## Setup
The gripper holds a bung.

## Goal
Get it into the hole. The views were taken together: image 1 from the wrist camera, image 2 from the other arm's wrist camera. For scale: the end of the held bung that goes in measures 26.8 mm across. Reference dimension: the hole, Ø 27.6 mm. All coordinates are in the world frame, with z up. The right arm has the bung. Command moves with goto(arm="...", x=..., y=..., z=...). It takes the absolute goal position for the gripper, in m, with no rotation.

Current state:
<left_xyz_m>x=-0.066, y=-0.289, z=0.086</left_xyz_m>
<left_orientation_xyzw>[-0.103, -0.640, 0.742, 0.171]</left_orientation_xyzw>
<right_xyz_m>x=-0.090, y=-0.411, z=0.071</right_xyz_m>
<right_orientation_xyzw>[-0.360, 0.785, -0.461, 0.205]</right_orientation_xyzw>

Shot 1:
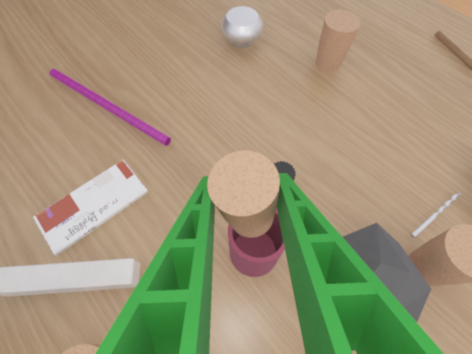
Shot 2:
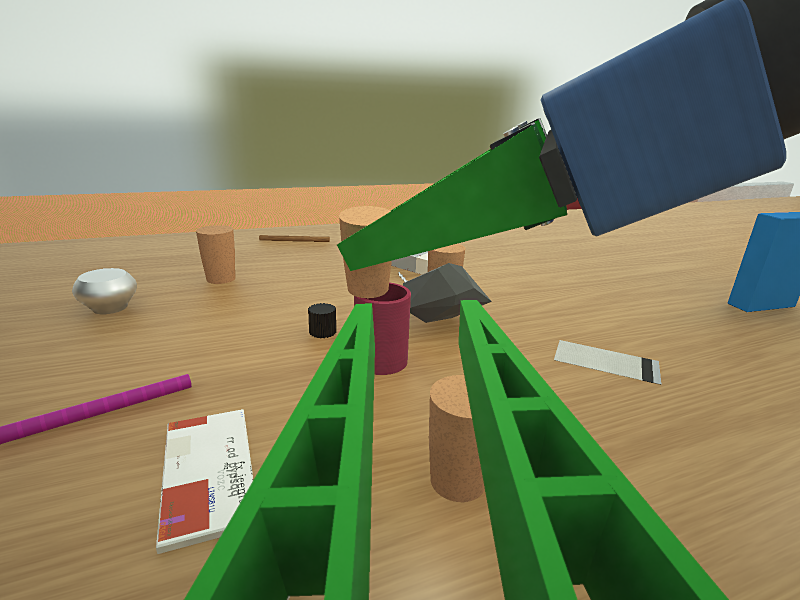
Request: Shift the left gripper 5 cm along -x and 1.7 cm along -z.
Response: goto(arm="left", x=-0.116, y=-0.289, z=0.069)
